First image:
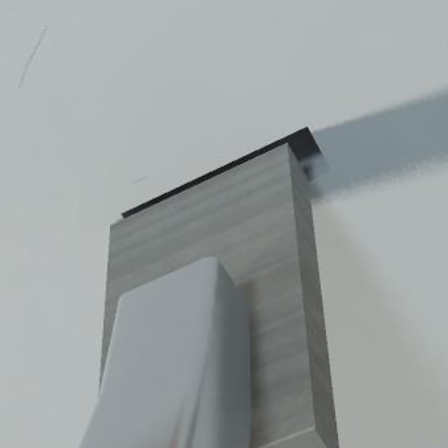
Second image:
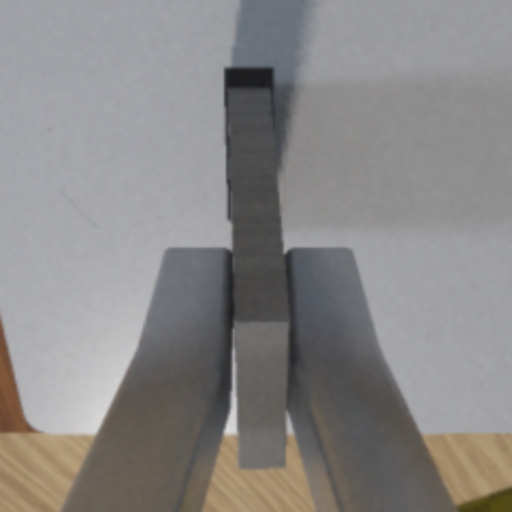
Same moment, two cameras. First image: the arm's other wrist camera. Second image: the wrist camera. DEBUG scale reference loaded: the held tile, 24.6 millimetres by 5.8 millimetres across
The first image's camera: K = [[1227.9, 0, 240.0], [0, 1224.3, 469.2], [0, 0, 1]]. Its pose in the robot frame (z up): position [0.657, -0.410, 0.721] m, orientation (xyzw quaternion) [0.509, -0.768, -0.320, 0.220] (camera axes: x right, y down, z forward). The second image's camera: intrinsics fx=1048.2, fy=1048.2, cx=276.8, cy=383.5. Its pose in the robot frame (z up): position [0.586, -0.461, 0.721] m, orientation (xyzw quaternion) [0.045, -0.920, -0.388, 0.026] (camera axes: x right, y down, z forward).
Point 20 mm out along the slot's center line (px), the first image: (225, 292)
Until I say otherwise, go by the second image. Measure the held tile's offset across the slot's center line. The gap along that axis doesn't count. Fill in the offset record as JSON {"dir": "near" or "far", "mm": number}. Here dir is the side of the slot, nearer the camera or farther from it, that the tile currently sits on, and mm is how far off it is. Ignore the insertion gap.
{"dir": "far", "mm": 2.3}
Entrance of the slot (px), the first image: (224, 192)
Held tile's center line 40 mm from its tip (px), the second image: (259, 355)
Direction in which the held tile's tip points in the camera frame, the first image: [-0.03, -0.74, 0.67]
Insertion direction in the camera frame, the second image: [-0.01, -0.72, 0.70]
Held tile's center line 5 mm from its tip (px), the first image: (208, 225)
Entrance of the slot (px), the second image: (249, 149)
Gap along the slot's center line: 0.3 mm
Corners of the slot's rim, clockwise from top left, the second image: (223, 67), (274, 67), (272, 221), (227, 221)
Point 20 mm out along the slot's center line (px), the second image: (248, 234)
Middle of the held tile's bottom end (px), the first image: (207, 201)
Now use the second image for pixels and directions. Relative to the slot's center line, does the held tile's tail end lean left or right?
Right
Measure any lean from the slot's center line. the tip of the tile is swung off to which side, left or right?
left
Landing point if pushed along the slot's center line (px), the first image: (207, 200)
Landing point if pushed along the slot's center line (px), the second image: (249, 162)
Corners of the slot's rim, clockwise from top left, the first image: (120, 213), (307, 126), (331, 171), (149, 254)
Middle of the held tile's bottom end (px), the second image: (249, 163)
